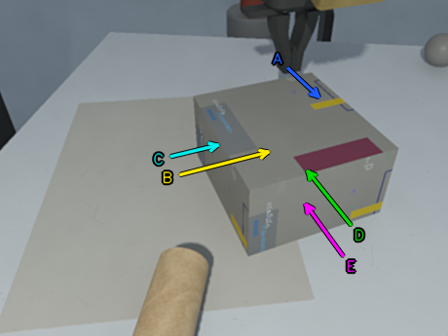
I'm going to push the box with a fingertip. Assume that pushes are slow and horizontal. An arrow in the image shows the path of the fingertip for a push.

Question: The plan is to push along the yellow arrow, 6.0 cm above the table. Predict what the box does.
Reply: It slides, and turns counterclockwise by about 10° (seen from above).
